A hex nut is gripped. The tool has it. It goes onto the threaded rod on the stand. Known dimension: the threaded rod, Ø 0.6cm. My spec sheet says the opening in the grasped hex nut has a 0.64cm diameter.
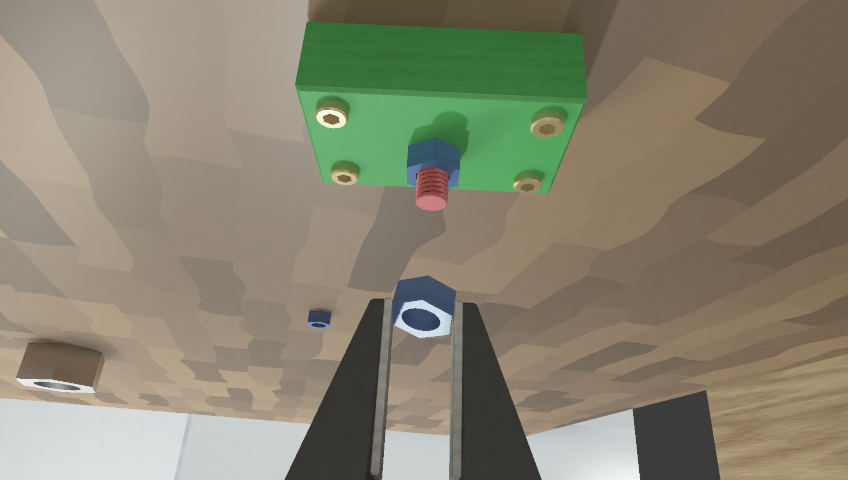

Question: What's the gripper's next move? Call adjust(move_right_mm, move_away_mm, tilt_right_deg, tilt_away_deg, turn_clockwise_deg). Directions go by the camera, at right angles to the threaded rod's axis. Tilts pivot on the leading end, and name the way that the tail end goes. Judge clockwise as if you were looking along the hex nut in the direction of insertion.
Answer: adjust(0.0, 1.1, 8, 15, 0)

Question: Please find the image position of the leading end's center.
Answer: (426, 294)

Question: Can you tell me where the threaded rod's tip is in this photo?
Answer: (431, 203)

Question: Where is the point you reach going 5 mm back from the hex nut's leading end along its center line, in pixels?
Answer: (420, 319)

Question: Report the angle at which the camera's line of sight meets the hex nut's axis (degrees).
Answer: 55.0 degrees

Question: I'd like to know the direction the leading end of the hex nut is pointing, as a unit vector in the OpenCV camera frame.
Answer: [0.19, -0.74, 0.65]

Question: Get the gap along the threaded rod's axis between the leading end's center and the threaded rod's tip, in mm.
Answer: 17.8 mm

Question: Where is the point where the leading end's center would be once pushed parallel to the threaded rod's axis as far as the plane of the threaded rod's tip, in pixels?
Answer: (431, 200)
